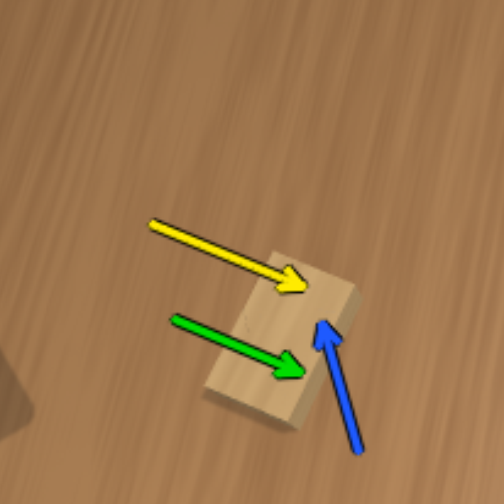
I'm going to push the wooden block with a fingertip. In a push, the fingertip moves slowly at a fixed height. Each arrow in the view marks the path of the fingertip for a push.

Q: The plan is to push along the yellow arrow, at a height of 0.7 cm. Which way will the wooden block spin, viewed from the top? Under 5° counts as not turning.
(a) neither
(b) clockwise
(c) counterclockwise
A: b
